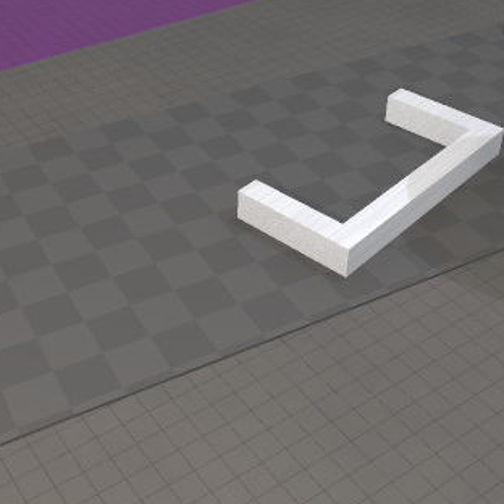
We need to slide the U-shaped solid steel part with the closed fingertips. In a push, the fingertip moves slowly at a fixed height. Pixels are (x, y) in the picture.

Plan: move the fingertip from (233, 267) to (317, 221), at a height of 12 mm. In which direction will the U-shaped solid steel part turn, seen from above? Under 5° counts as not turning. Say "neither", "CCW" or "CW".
neither
